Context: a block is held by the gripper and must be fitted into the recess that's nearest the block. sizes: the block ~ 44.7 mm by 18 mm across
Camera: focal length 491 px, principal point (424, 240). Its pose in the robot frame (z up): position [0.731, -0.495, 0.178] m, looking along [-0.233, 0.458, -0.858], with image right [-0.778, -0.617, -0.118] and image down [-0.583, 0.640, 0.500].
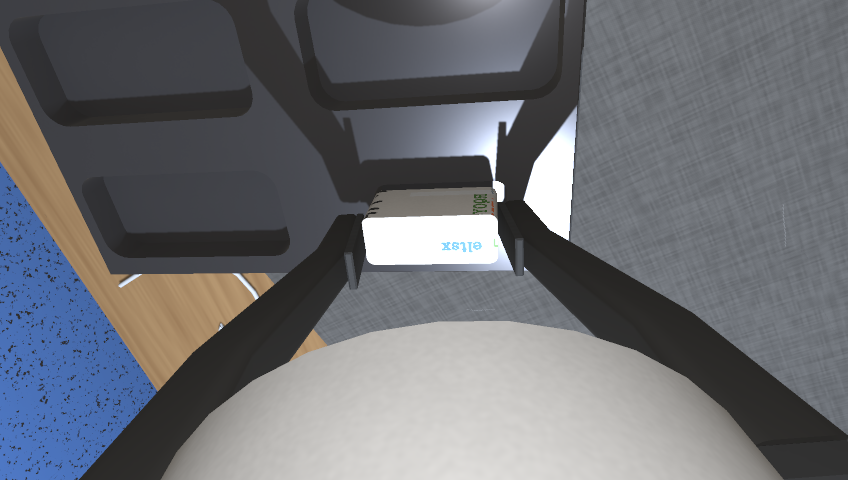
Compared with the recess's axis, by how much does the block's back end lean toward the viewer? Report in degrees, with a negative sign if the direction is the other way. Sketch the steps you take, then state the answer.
Leading end at (436, 211)
20 mm back along its center line: (430, 236)
If it were straight, that would be at (430, 237)
The difference has a component of 1.5 px toward the viewer
At about 2.57 px/mm, that's 1.5 / 2.57 = 0.6 mm
Its back end leans asin(0.6 / 20) = 2° that way, so its leading end points away from the viewer
So: 2
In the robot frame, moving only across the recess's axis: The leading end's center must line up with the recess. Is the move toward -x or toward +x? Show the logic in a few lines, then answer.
Move to the right ≈ 1.6 mm, along [-0.88, -0.48, 0.00]
Move away from the viewer ≈ -0.5 mm, along [-0.48, 0.88, 0.00]
x: 1.6 × -0.88 + -0.5 × -0.48 = -1.2 mm
So: -x
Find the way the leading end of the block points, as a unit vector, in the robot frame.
[-0.02, 0.02, -1.00]
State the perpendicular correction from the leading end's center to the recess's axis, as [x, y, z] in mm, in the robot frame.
[-1.1, -1.2, 0.0]
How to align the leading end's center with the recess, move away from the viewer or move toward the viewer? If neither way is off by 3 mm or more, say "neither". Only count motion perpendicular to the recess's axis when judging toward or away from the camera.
neither
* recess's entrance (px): (440, 210)
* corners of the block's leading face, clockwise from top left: (374, 190), (496, 186), (497, 231), (380, 234)
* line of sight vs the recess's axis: 27°
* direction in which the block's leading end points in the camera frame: [0.12, -0.47, 0.87]
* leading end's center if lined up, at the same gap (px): (440, 210)
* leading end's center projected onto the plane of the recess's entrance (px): (436, 210)
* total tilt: 2°
